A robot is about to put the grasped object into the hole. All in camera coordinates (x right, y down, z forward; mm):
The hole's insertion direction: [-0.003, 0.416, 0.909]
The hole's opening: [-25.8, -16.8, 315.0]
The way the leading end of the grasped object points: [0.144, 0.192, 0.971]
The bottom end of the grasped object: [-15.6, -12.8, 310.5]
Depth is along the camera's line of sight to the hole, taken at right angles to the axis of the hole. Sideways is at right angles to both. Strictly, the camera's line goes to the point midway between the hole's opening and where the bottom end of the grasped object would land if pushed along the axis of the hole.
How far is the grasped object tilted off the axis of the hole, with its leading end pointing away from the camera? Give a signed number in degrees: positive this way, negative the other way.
12
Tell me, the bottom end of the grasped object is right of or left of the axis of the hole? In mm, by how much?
9.3 mm right
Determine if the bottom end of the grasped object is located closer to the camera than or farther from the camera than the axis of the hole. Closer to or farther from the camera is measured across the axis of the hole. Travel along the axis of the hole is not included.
closer
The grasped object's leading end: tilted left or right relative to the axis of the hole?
right
